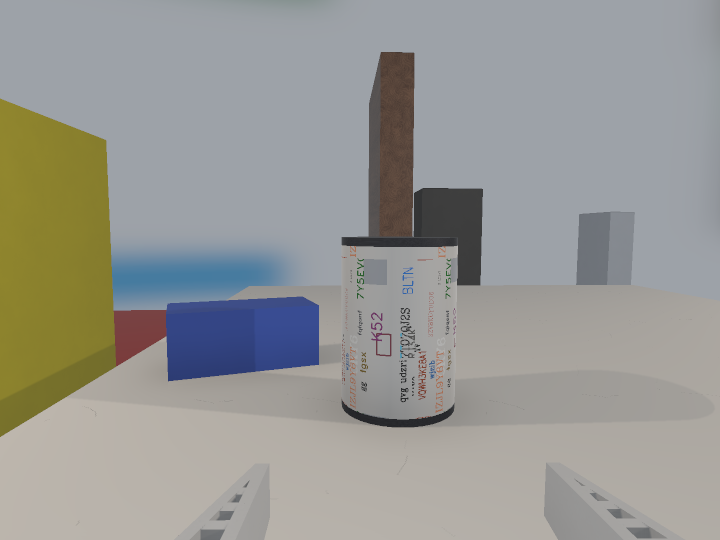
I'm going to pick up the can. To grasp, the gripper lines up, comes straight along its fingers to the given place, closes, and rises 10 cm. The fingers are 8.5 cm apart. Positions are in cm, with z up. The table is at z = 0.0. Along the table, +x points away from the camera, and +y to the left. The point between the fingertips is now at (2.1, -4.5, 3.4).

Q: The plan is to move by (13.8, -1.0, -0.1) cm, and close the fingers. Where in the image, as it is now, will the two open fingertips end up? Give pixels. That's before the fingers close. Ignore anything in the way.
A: (330, 363) and (469, 363)

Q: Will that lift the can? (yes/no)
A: no
